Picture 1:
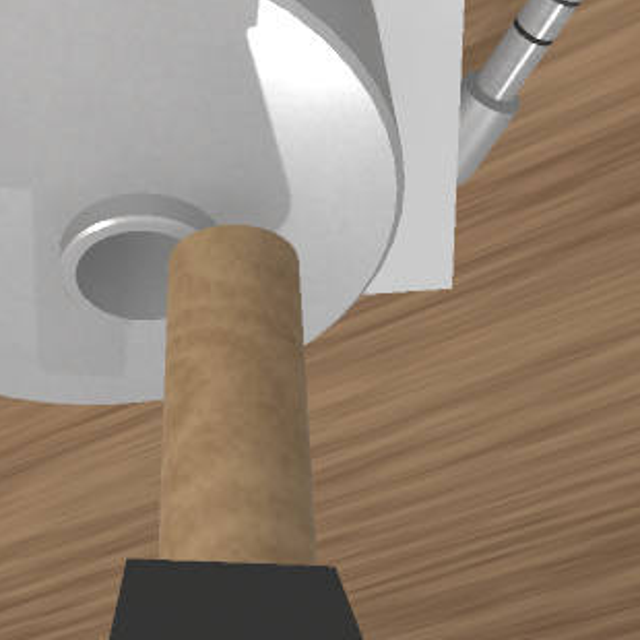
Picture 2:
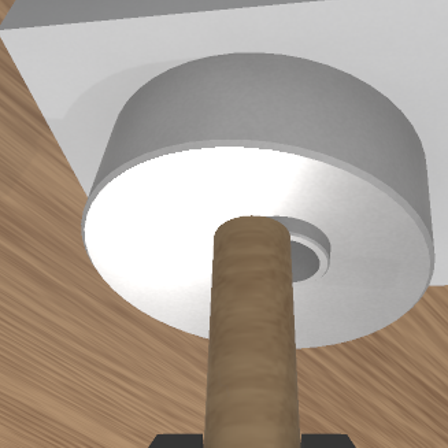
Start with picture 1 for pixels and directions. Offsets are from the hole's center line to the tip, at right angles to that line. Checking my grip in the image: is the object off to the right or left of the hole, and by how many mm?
Right, 9.2 mm
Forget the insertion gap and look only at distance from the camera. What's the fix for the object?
Move it away from the camera.
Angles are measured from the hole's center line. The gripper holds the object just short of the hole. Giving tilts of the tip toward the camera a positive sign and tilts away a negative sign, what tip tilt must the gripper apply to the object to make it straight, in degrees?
-6°
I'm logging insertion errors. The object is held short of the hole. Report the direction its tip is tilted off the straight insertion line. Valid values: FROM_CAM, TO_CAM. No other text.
TO_CAM
